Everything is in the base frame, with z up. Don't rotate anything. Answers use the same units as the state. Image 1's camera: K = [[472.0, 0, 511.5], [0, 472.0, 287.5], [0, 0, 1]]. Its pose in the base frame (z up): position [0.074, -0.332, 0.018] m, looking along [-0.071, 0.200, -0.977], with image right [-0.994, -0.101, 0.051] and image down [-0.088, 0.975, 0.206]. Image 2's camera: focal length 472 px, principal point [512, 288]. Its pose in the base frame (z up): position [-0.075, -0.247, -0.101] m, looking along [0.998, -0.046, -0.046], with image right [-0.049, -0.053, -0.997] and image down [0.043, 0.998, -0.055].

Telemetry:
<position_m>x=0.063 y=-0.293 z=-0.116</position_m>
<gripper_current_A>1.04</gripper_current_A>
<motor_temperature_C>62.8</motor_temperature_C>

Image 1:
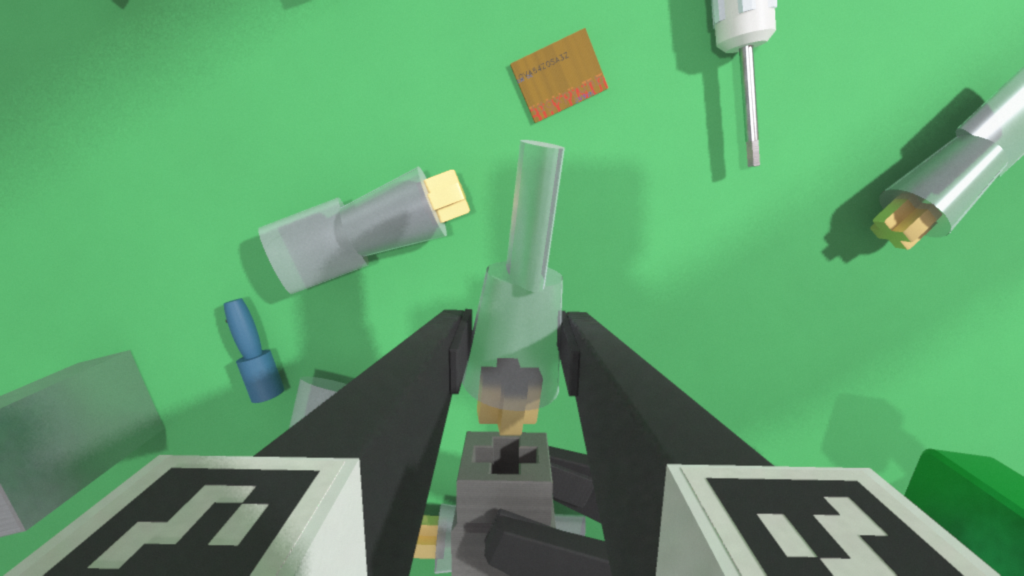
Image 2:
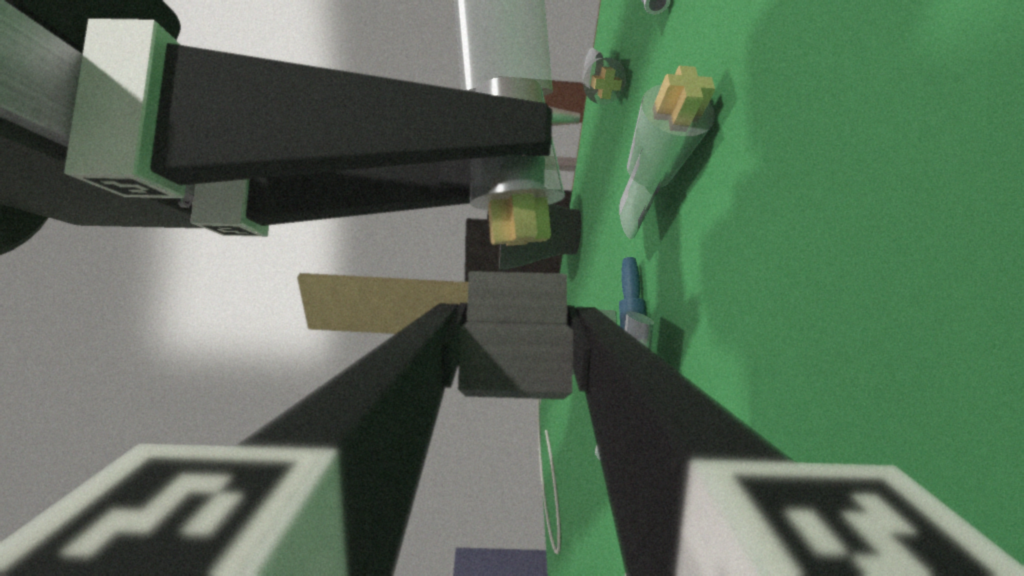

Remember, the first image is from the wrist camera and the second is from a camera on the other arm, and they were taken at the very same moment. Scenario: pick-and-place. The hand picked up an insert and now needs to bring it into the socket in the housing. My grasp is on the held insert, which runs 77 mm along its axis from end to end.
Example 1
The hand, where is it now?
x=0.063 y=-0.293 z=-0.116
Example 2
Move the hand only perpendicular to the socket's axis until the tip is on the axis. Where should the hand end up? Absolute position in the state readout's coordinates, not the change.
x=0.063 y=-0.293 z=-0.115
